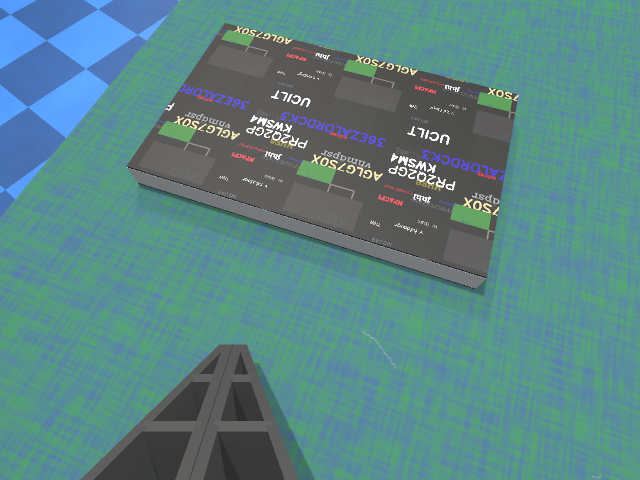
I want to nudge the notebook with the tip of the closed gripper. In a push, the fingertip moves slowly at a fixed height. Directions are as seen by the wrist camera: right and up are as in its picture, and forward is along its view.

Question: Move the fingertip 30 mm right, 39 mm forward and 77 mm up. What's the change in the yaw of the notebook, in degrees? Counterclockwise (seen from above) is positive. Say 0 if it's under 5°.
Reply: 0

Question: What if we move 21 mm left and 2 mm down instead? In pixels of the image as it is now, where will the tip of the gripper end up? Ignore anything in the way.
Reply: (173, 368)

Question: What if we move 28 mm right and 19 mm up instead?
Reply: (318, 305)

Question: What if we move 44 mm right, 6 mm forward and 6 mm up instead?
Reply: (365, 339)

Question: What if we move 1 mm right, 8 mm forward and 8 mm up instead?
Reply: (242, 333)

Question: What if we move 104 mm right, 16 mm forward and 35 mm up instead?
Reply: (521, 255)
